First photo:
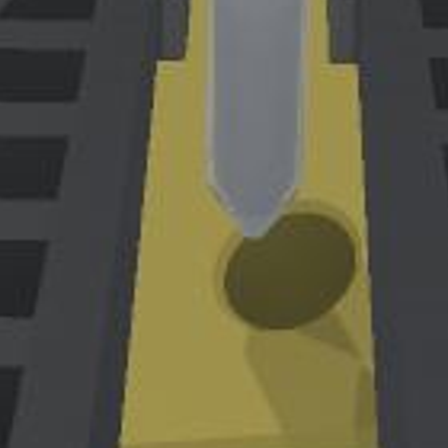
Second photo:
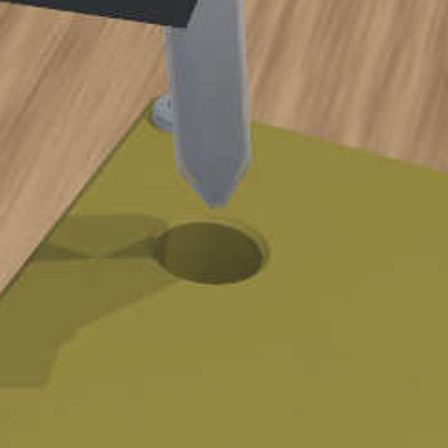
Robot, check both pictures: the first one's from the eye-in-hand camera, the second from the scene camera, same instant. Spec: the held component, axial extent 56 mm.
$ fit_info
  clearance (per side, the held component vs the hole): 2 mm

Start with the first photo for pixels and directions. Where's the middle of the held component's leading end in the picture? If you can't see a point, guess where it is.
(253, 228)
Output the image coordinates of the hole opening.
(287, 263)
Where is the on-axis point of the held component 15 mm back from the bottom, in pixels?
(256, 115)
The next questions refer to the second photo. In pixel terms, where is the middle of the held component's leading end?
(216, 202)
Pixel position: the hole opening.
(208, 247)
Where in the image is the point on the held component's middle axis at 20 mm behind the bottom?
(207, 77)
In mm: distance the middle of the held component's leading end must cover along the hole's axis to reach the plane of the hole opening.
5.0 mm
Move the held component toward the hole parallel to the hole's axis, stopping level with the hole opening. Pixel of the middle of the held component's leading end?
(212, 240)
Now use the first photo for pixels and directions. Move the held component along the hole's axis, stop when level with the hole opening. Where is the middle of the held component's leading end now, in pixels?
(269, 266)
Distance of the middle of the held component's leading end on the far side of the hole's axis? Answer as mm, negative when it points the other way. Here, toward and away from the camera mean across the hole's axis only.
+0.5
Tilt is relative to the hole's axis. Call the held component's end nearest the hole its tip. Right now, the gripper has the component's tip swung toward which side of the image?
Left
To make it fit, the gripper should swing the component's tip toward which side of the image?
Right
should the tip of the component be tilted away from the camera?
no
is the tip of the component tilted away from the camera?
yes
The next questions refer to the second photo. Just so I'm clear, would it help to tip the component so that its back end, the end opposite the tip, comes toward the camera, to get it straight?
No
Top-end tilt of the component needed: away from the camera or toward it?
The top end needs tilting 16° away from the camera.
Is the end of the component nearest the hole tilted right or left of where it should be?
right
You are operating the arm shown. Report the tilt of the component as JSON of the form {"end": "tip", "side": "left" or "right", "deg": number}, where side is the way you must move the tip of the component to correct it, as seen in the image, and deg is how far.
{"end": "tip", "side": "left", "deg": 7}
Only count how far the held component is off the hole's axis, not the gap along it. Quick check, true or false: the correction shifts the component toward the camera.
True
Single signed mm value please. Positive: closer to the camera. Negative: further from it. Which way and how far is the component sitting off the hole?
-1.6
